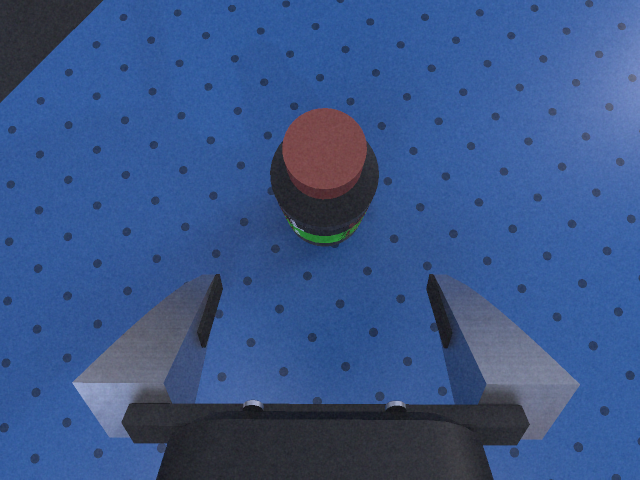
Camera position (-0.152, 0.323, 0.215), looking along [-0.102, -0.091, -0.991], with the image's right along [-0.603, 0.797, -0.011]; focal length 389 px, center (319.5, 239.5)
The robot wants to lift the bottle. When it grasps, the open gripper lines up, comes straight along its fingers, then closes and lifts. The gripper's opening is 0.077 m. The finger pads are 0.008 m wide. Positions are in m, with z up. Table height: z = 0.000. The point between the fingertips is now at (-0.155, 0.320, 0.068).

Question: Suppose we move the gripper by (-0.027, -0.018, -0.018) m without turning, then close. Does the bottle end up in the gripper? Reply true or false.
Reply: true
